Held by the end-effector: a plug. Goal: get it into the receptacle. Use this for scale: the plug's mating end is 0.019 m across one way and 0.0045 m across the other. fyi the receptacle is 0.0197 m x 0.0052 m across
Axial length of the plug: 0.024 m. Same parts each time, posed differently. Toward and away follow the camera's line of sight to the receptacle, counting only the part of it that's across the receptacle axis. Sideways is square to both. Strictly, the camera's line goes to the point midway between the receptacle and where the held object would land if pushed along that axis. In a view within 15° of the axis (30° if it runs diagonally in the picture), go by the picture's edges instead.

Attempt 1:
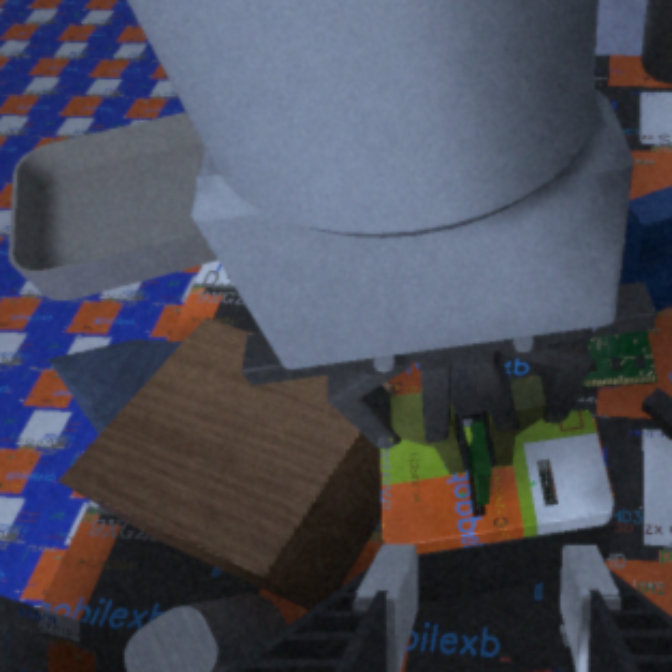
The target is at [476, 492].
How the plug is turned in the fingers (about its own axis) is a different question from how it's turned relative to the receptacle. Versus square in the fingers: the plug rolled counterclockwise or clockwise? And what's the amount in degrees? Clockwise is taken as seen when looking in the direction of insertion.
Counterclockwise, 0.1°
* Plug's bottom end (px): [480, 482]
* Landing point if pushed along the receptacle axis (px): [482, 487]

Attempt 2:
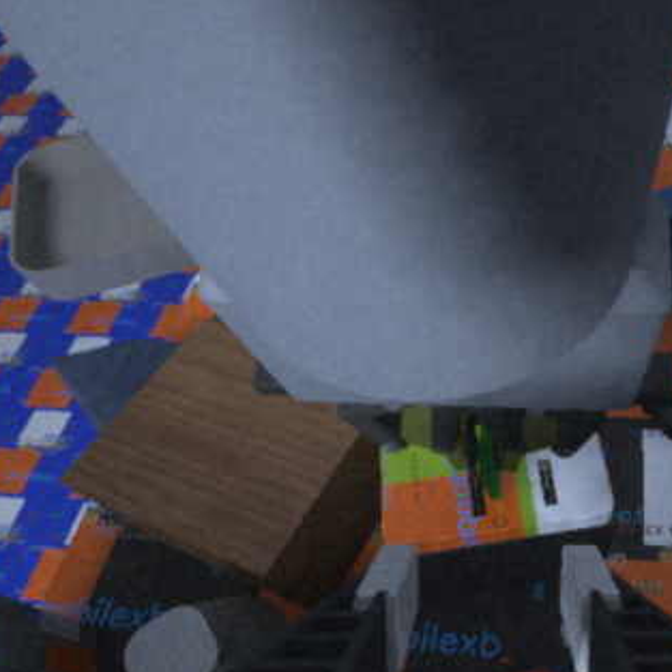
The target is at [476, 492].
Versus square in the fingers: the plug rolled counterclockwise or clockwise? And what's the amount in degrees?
Counterclockwise, 3.2°
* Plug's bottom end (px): [495, 475]
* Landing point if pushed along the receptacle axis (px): [496, 480]

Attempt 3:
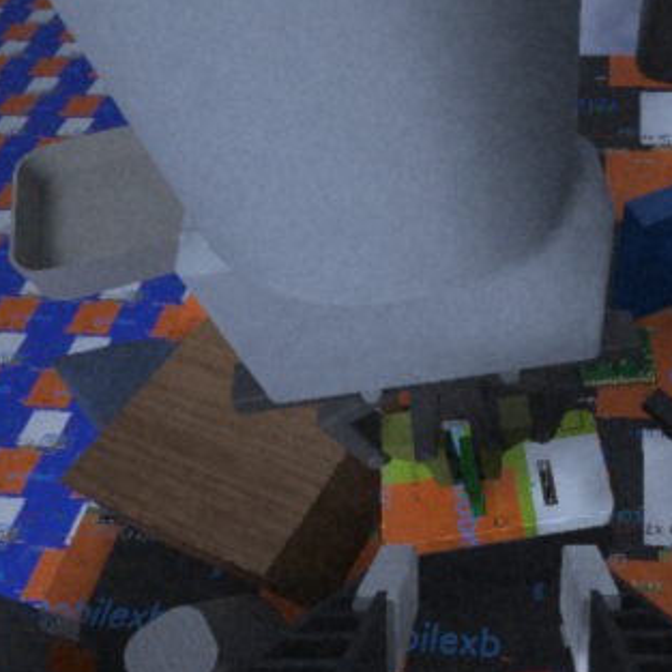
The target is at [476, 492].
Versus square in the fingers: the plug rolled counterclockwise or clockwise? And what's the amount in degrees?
0.0°
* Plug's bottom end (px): [476, 492]
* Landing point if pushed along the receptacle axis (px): [476, 492]

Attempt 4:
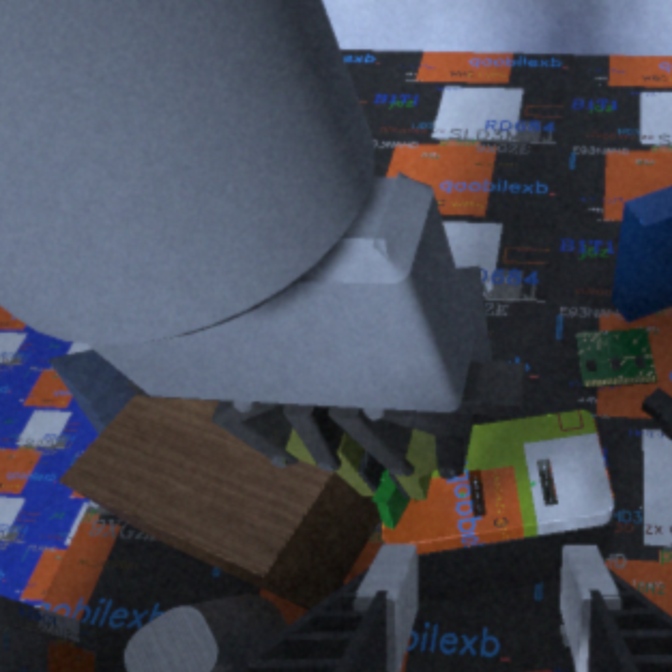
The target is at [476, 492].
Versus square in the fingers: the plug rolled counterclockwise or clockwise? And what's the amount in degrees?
Clockwise, 12.9°
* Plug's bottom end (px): [400, 506]
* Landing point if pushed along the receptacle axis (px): [401, 507]

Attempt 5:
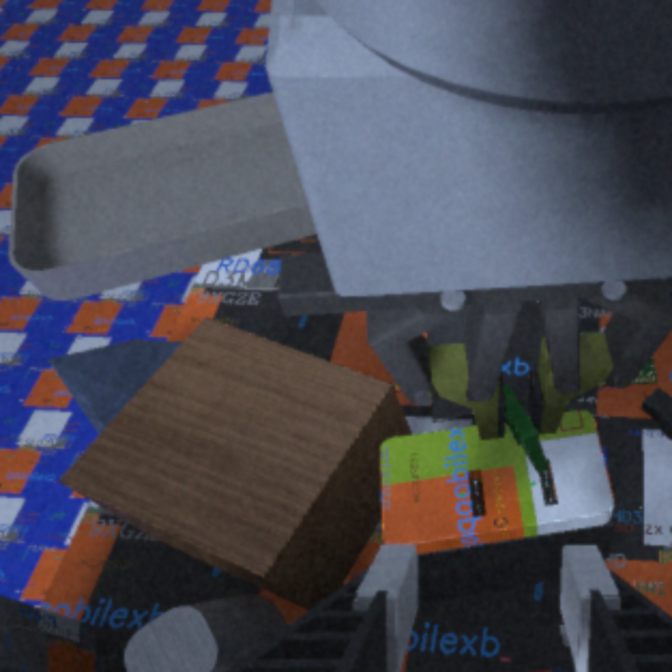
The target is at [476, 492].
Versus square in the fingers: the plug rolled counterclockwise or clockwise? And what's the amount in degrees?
Counterclockwise, 18.2°
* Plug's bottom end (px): [530, 449]
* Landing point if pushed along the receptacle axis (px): [533, 484]

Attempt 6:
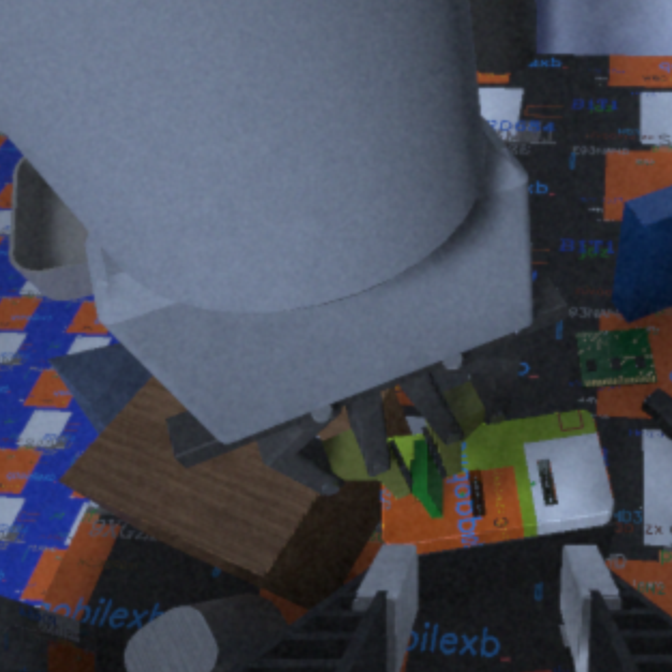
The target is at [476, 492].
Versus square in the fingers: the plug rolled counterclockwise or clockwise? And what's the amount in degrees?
Clockwise, 21.5°
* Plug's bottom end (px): [437, 495]
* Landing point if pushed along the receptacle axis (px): [437, 496]

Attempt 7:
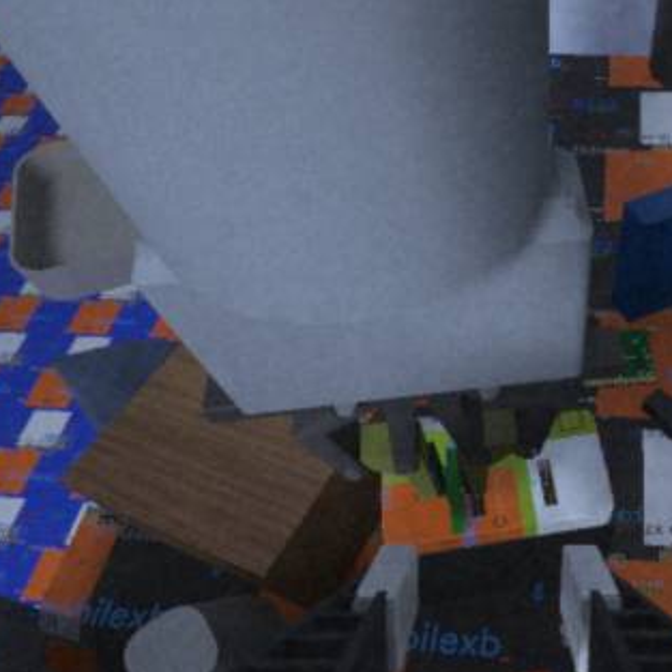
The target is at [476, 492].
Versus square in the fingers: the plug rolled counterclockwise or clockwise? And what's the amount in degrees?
Counterclockwise, 0.5°
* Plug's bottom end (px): [457, 512]
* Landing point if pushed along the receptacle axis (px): [458, 515]

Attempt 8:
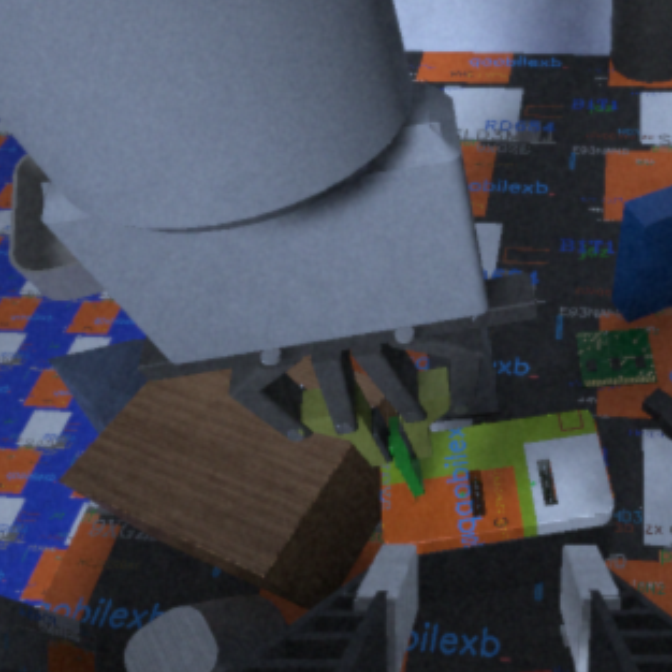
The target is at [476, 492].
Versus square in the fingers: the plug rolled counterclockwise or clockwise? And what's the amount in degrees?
Counterclockwise, 5.2°
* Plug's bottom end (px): [416, 474]
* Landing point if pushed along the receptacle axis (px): [416, 476]
